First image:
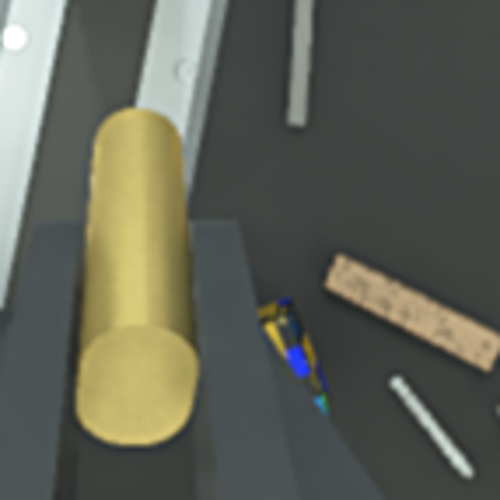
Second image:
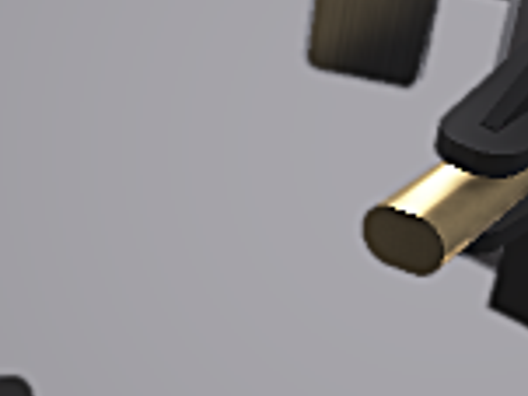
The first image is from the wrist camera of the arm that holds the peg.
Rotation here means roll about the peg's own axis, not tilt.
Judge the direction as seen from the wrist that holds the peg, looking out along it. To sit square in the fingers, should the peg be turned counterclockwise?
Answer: yes
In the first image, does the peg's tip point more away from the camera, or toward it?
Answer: away
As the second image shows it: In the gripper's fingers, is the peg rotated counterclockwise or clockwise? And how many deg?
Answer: counterclockwise, 7°
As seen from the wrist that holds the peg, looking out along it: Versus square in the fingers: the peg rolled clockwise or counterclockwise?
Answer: clockwise
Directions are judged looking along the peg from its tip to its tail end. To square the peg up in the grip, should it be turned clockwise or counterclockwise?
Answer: clockwise
